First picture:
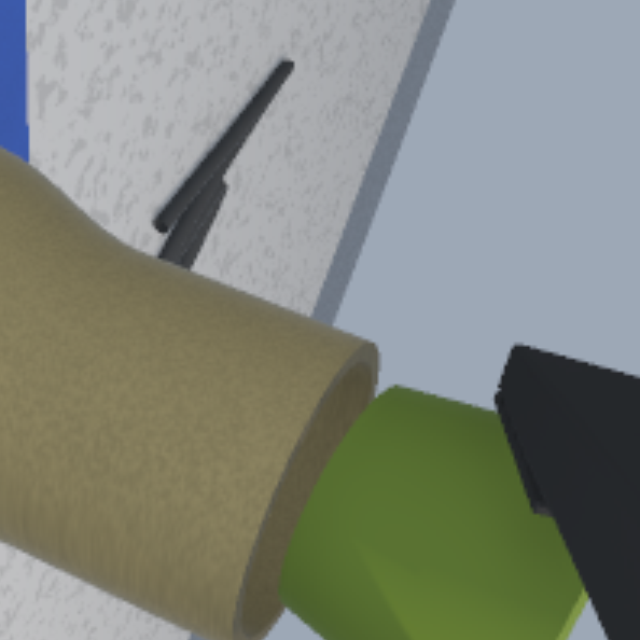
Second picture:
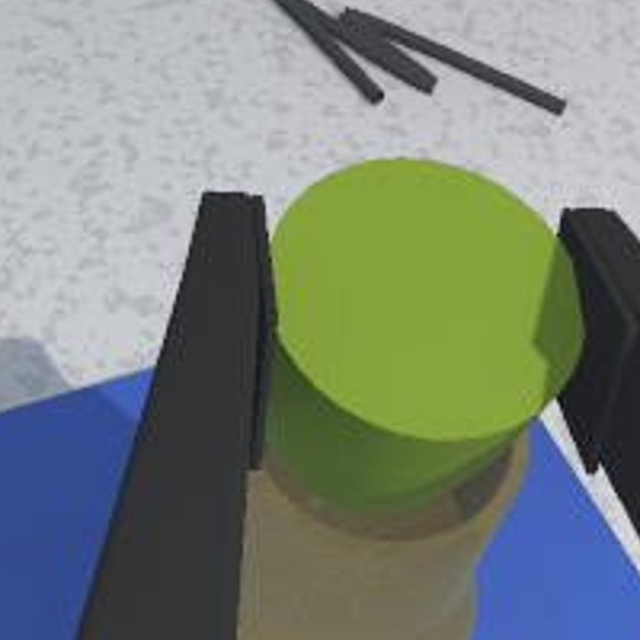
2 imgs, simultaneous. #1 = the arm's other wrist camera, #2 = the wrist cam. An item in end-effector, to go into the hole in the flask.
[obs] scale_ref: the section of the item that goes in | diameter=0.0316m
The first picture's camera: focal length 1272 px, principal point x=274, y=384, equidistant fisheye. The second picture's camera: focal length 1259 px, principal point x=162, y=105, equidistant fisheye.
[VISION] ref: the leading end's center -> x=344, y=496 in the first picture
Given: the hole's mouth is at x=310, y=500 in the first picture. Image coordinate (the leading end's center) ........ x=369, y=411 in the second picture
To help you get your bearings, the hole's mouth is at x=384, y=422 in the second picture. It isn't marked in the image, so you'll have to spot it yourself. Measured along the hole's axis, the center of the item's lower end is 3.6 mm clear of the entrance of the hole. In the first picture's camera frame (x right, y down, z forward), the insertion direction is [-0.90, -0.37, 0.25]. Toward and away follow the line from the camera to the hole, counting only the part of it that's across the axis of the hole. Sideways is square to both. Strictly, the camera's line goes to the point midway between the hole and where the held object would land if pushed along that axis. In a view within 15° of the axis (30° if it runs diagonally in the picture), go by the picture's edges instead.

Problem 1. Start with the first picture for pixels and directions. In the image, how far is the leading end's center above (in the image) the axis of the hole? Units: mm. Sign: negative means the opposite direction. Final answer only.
1.9
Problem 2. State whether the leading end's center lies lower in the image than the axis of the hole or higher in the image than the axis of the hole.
higher
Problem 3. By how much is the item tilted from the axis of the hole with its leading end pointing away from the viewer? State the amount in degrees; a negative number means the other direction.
4
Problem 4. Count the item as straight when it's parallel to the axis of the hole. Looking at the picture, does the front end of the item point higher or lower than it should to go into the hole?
higher
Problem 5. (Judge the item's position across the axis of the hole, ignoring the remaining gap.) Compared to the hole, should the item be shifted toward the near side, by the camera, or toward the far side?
Toward the far side, 1.8 mm.
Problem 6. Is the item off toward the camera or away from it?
toward
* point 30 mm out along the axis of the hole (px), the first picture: x=569, y=610
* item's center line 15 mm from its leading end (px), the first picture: x=469, y=562
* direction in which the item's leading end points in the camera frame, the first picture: [-0.84, -0.43, 0.32]
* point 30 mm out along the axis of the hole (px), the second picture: x=436, y=267
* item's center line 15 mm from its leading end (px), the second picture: x=400, y=349
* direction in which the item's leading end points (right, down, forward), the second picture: [-0.08, 0.65, 0.76]
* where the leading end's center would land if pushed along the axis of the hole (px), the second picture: x=364, y=427
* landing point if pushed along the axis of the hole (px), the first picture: x=314, y=483
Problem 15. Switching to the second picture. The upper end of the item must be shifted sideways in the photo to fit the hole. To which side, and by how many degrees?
Left, 4°
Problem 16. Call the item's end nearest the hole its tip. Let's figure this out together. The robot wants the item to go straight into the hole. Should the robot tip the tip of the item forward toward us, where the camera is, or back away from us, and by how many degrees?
Forward toward us, 4 degrees.
